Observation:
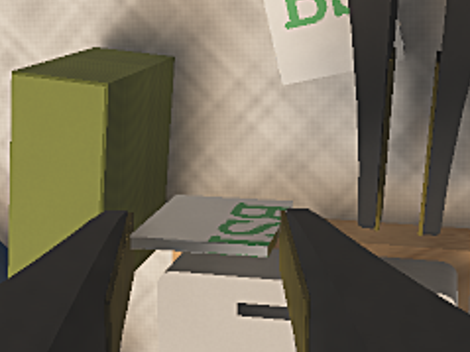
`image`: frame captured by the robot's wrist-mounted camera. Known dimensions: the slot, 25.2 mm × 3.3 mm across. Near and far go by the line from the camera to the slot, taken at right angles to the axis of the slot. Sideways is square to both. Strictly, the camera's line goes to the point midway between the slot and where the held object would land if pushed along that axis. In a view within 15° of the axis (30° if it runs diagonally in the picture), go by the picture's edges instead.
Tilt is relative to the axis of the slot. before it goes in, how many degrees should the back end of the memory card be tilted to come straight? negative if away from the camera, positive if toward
-3.4°
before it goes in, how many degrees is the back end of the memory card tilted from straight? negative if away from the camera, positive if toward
+3.4°
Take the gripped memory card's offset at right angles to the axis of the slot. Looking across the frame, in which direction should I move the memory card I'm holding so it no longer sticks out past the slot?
To the right.
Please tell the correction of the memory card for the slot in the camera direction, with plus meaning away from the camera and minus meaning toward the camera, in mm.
+23.4 mm
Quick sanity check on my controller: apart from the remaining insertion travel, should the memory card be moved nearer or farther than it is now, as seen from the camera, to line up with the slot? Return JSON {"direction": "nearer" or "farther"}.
{"direction": "farther"}
